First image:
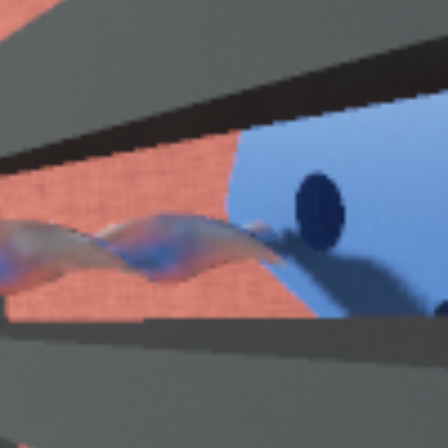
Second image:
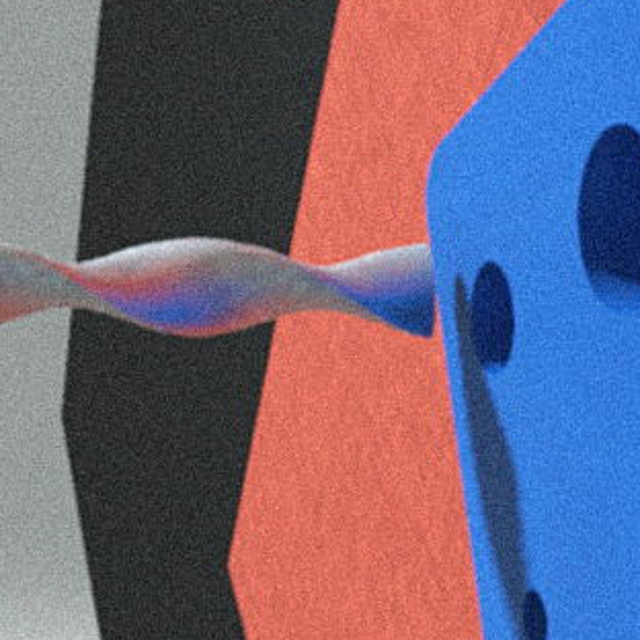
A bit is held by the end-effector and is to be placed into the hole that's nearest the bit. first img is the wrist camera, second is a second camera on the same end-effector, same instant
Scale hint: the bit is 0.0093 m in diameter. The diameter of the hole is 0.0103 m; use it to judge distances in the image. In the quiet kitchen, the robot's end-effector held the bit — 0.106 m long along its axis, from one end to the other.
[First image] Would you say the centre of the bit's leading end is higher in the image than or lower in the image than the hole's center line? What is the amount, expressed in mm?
lower, 3 mm
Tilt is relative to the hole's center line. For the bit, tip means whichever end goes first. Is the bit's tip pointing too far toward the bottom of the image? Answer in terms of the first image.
Yes
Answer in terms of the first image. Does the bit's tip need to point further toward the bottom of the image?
No
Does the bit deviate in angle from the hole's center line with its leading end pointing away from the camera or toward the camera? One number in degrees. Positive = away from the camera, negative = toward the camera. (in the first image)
-1
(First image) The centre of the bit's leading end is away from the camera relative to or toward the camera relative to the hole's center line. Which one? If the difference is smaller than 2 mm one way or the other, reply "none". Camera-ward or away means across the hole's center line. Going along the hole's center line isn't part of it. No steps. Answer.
away
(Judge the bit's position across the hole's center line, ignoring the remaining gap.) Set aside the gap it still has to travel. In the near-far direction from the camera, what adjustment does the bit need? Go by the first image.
Move it nearer the camera.
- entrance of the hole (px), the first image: (319, 212)
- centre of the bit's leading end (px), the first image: (269, 243)
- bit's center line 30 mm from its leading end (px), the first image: (78, 253)
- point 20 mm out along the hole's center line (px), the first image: (197, 224)
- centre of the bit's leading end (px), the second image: (427, 291)
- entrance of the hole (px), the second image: (491, 318)
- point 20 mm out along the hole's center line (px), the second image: (266, 324)
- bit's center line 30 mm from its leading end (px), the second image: (108, 285)
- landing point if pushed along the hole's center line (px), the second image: (457, 290)
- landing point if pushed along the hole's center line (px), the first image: (285, 242)
